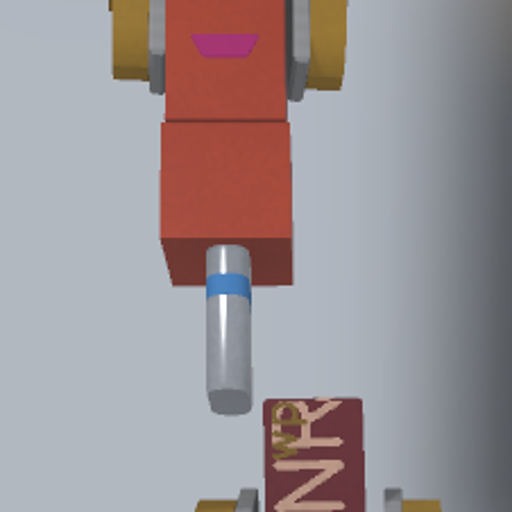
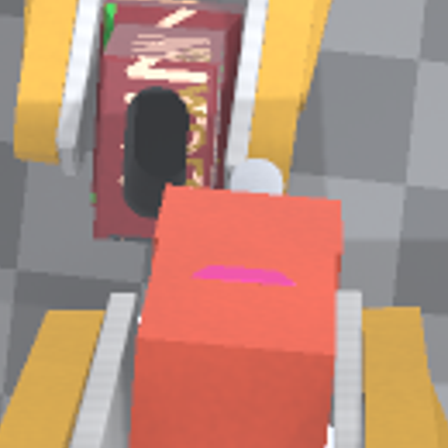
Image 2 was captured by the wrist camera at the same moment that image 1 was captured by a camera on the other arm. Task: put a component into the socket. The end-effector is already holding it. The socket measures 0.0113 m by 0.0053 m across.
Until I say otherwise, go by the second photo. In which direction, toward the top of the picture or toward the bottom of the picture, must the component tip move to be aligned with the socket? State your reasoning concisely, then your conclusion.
Tip at (253, 216), socket at (155, 153)
Gap along the axis ≈ 2.3 mm
Pushed straight in, it lands at (254, 210)
Its miss has a component of 57.2 px toward the bottom of the picture
Scale that way ≈ 11.69 px/mm
Offset = 57.2 / 11.69 = 4.9 mm
Answer: up
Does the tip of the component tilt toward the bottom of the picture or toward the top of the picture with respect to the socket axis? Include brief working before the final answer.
Tip at (253, 216)
30 mm back along its center line: (239, 346)
If it were straight, that would be at (247, 319)
The difference has a component of 27.5 px toward the bottom of the picture
At about 13.52 px/mm, that's 27.5 / 13.52 = 2.0 mm
Its tail end leans asin(2.0 / 30) = 4° that way, so its tip points toward the top of the picture
Answer: up
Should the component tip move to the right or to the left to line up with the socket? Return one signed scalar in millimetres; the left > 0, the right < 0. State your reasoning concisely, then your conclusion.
Tip at (253, 216), socket at (155, 153)
Gap along the axis ≈ 2.3 mm
Pushed straight in, it lands at (254, 210)
Its miss has a component of 98.1 px to the right
Scale that way ≈ 11.98 px/mm
Offset = 98.1 / 11.98 = 8.2 mm
Answer: 8.2
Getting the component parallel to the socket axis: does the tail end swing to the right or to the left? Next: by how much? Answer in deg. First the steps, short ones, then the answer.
Tip at (253, 216)
30 mm back along its center line: (239, 346)
If it were straight, that would be at (247, 319)
The difference has a component of 8.6 px to the left
At about 14.13 px/mm, that's 8.6 / 14.13 = 0.6 mm
Its tail end leans asin(0.6 / 30) = 1° that way, so its tip points to the right
Answer: 1° right
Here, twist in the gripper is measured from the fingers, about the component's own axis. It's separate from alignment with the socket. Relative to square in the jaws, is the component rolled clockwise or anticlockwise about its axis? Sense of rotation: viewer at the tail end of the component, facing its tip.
clockwise
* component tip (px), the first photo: (229, 402)
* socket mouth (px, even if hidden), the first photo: (312, 413)
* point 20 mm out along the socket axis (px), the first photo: (307, 224)
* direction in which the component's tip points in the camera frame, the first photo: [0.02, 0.98, -0.19]
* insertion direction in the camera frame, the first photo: [0.03, 0.99, -0.12]
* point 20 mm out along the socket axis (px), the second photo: (140, 210)
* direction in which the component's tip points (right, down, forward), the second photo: [0.01, -0.36, 0.93]
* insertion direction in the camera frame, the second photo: [-0.01, -0.29, 0.96]
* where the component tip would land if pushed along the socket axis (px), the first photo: (230, 423)
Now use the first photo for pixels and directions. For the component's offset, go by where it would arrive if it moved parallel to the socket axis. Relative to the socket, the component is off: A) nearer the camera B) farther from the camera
B
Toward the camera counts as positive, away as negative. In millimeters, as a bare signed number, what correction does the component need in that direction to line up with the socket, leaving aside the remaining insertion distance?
4.4
